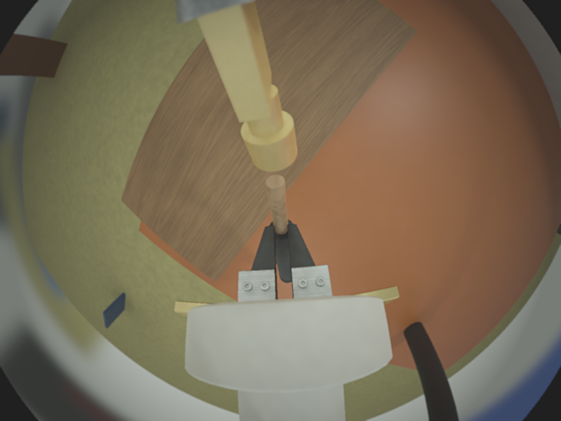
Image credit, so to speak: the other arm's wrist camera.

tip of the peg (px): (275, 181)
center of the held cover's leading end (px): (274, 153)
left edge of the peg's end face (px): (265, 182)
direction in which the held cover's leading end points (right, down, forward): [0.15, 0.40, 0.90]
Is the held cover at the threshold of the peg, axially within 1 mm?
no
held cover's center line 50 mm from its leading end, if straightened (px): (257, 9)
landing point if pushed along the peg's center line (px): (278, 183)
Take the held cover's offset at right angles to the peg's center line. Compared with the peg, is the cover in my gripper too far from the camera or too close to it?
It's too close to the camera.
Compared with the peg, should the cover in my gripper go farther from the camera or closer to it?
It should go farther from the camera.
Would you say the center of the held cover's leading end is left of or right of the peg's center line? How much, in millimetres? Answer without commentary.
right, 1.1 mm
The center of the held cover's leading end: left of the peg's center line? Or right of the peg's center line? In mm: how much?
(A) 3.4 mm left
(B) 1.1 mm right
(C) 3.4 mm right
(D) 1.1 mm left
B
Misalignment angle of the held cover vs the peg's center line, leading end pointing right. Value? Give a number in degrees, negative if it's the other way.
6.0
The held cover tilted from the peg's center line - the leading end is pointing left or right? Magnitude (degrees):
right, 6.0 degrees
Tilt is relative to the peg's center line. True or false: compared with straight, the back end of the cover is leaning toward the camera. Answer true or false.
true
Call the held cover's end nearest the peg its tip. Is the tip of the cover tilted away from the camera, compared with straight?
Yes
